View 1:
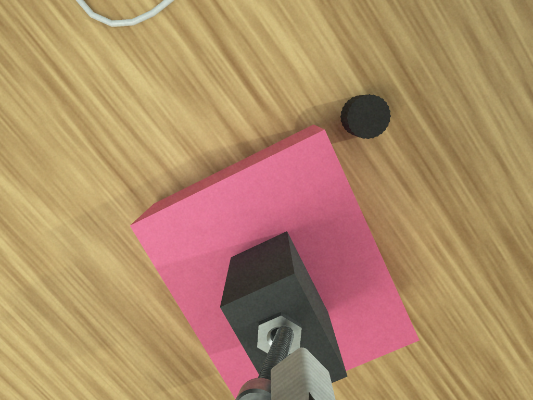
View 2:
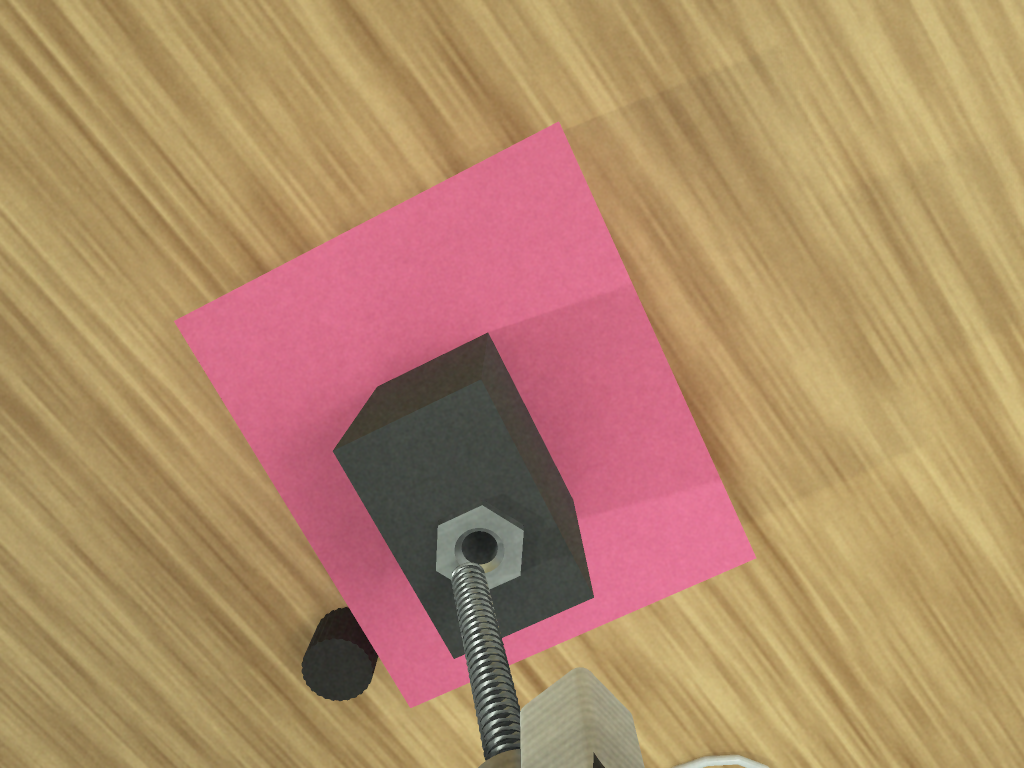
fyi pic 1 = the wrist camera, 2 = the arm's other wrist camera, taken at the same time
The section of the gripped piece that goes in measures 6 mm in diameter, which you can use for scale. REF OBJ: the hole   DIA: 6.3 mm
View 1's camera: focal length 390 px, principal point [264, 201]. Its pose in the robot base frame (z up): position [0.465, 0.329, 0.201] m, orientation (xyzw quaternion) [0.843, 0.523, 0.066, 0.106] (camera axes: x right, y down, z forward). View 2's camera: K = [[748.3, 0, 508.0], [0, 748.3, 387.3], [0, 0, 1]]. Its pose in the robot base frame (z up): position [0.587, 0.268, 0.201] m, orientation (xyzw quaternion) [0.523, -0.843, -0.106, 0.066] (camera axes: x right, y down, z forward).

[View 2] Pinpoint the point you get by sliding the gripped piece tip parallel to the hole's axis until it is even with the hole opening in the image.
[468, 568]
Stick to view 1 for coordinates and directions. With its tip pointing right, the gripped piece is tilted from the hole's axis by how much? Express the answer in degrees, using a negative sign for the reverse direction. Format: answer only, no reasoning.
10
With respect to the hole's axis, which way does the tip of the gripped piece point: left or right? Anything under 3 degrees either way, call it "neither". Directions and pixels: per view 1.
right
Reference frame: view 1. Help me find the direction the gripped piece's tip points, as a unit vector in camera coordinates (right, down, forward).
[0.19, -0.07, 0.98]
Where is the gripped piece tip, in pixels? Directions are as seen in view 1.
[285, 333]
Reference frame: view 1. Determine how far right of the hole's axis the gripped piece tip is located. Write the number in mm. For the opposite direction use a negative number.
2.1
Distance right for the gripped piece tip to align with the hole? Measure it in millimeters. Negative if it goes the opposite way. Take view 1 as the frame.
-2.1
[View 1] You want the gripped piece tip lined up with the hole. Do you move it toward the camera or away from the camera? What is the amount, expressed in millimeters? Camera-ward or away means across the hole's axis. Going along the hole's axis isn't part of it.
away, 3.0 mm
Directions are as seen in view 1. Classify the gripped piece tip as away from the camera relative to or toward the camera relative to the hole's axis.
toward
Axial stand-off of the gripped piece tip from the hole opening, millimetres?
2.6 mm
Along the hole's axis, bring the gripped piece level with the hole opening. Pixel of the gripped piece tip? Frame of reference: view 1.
[284, 329]
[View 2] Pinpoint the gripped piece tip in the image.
[467, 575]
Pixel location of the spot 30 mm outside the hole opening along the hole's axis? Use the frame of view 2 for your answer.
[470, 655]
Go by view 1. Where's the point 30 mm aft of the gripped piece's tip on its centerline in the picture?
[269, 380]
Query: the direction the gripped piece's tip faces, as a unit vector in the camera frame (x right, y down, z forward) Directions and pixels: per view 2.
[-0.19, -0.41, 0.89]
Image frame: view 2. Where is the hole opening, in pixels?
[479, 550]
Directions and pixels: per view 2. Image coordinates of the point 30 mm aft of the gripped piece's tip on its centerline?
[499, 719]
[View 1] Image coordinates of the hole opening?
[279, 337]
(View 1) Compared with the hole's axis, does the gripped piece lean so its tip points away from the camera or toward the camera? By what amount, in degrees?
away, 11 degrees
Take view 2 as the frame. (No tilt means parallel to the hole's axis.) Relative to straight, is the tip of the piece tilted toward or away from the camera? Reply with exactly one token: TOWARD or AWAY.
TOWARD
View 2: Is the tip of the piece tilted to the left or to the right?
The tip is tilted to the left.
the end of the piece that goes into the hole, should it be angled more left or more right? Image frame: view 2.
right
